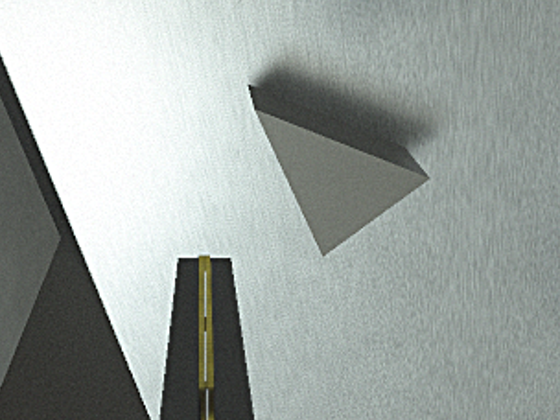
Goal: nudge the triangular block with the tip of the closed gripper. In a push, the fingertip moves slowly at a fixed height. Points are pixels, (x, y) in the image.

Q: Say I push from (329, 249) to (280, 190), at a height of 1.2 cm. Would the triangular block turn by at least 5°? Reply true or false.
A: true
